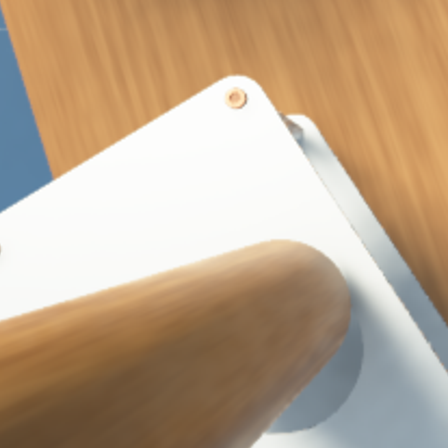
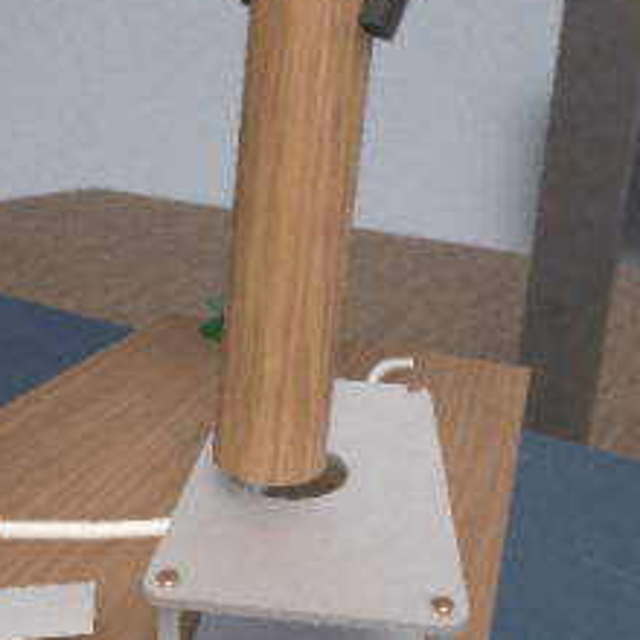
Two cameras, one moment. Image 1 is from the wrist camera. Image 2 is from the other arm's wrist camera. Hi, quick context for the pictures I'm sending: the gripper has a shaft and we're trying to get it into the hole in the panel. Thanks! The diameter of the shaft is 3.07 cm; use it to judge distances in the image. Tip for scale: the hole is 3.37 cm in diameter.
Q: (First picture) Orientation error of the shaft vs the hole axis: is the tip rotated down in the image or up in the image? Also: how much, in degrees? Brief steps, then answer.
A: Tip at (277, 311)
50 mm back along its center line: (202, 359)
If it were straight, that would be at (202, 331)
The difference has a component of 28.1 px down in the image
At about 6.47 px/mm, that's 28.1 / 6.47 = 4.3 mm
Its back end leans asin(4.3 / 50) = 5° that way, so its tip points up in the image
Answer: 5° up
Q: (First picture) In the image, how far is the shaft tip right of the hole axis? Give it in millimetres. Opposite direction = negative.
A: -0.7
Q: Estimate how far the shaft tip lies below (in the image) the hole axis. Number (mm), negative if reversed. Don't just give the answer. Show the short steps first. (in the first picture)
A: Tip at (277, 311), hole at (284, 354)
Gap along the axis ≈ 6.6 mm
Pushed straight in, it lands at (284, 309)
Its miss has a component of 45.2 px up in the image
Scale that way ≈ 4.7 px/mm
Offset = 45.2 / 4.7 = 9.6 mm
Answer: -9.6
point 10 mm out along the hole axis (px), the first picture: (273, 360)
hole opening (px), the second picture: (289, 468)
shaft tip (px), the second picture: (268, 459)
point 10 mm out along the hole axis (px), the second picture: (290, 435)
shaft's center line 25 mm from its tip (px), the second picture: (277, 371)
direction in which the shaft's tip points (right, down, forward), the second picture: [-0.10, 0.98, 0.19]
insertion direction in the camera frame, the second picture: [-0.05, 0.96, 0.26]
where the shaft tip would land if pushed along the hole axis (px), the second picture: (267, 481)
